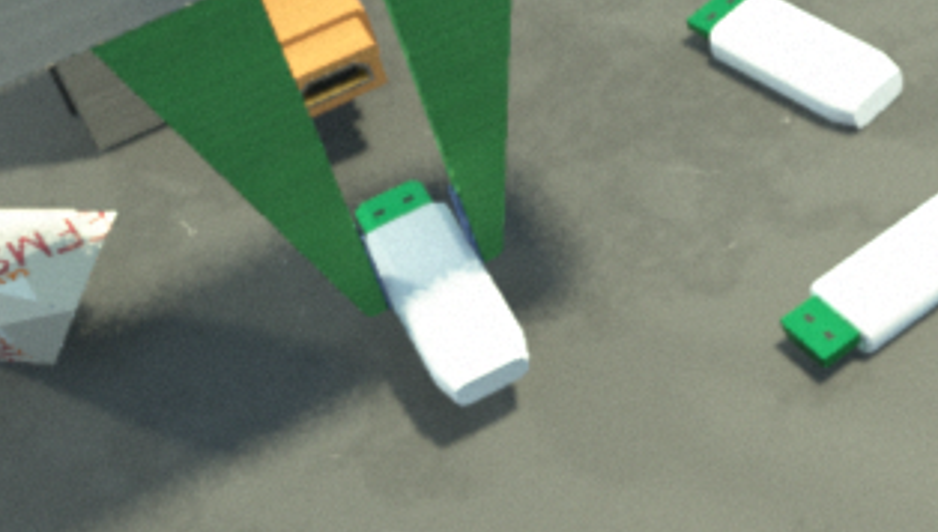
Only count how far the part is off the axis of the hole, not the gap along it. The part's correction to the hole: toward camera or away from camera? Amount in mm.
Toward camera, 4.4 mm.
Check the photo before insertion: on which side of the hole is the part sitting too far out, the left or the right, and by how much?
The left, 2.4 mm
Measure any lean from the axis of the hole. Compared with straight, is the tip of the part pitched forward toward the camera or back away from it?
The tip is pitched forward toward the camera.
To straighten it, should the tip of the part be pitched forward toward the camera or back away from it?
The tip should be pitched back away from the camera.
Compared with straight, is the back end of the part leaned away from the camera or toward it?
Away from the camera
